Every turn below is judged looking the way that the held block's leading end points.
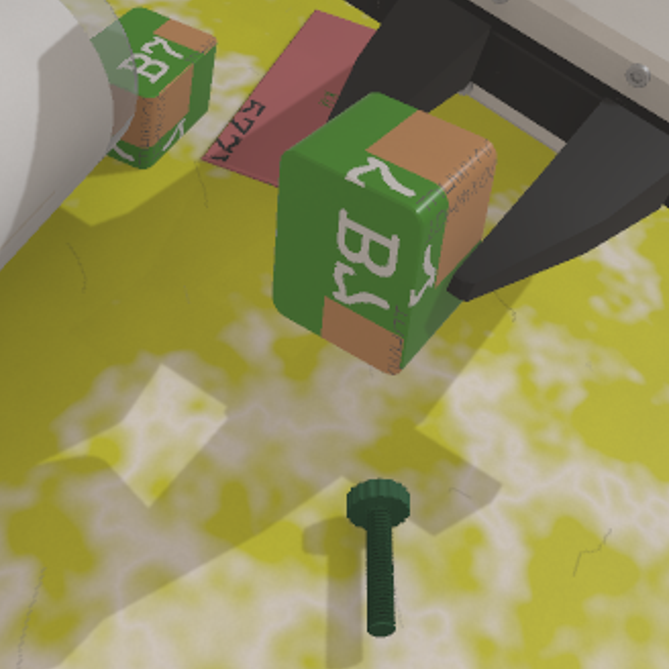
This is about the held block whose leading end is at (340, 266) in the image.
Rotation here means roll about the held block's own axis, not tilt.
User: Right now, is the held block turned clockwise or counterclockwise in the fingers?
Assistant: clockwise
